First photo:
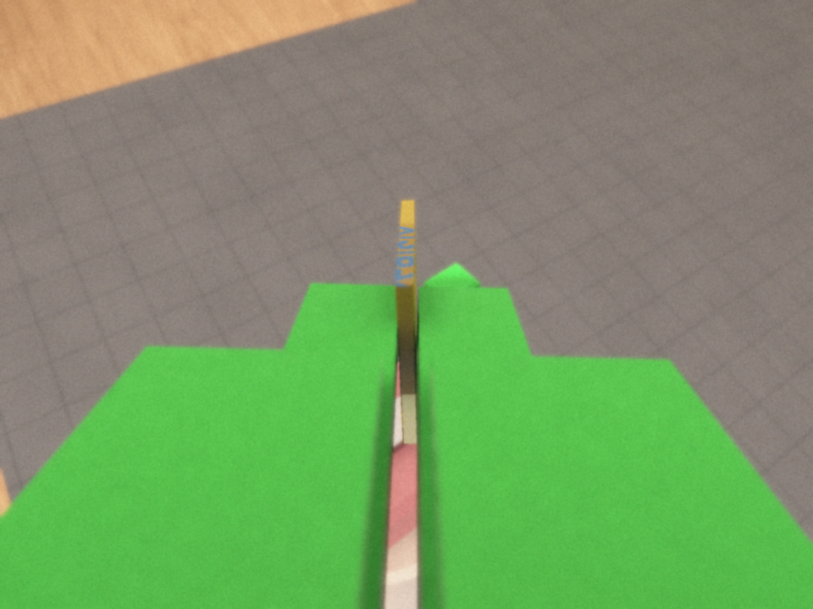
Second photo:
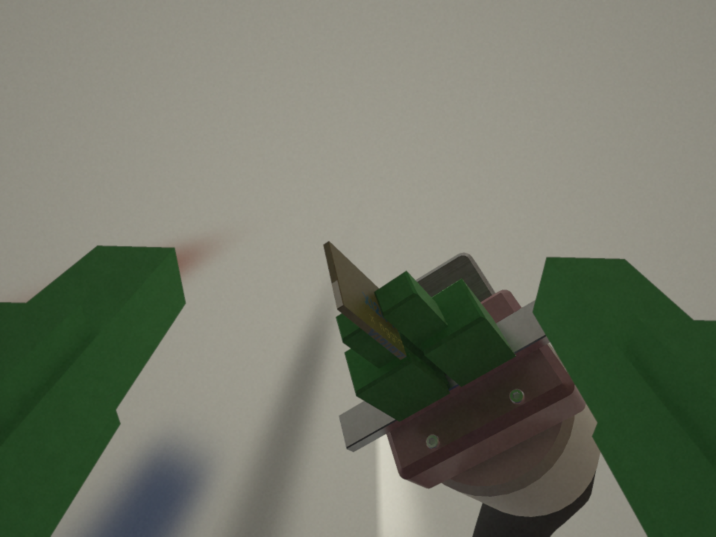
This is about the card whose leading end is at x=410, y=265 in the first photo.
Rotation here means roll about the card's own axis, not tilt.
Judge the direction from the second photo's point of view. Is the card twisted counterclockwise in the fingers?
No
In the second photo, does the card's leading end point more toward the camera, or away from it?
Toward
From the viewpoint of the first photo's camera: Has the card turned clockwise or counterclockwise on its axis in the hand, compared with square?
Counterclockwise
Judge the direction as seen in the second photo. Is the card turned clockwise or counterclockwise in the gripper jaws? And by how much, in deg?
3° clockwise
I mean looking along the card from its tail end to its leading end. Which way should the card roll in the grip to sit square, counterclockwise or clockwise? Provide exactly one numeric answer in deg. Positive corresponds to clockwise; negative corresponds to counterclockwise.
3
